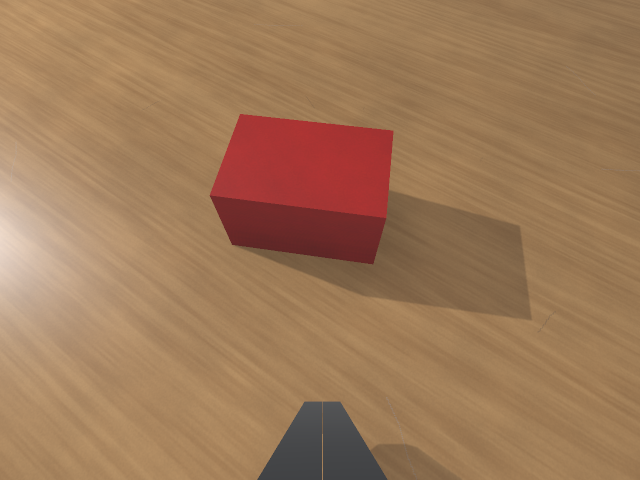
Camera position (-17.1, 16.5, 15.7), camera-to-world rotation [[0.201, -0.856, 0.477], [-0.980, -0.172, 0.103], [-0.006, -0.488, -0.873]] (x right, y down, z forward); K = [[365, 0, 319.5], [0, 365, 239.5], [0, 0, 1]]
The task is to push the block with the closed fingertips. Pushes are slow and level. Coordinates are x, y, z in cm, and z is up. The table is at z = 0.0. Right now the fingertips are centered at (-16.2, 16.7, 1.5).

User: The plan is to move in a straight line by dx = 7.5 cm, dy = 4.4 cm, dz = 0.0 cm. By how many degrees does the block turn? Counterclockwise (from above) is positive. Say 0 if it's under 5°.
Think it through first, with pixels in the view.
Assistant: The push goes from (322, 411) to (262, 214).
In the view, it goes mostly up.
The center of mass is at (308, 190). Projected to the push's height, it's at (308, 197).
The push's line passes left of the center of mass.
Pushing up, left of the center of mass, turns it clockwise.
Answer: -18

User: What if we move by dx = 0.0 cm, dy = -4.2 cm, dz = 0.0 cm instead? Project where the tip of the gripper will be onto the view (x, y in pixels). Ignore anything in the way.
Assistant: (443, 439)

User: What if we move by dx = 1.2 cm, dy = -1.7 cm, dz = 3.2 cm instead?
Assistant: (389, 369)

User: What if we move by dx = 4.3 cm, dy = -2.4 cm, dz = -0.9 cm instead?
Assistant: (398, 316)
